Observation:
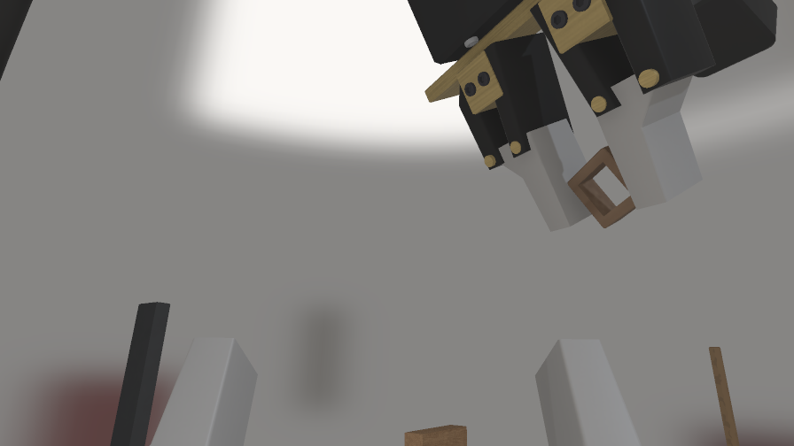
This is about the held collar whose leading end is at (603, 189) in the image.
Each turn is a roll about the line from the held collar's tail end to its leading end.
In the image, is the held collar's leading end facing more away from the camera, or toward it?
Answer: Toward

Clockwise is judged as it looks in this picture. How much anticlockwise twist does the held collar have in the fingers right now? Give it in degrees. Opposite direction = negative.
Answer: 20
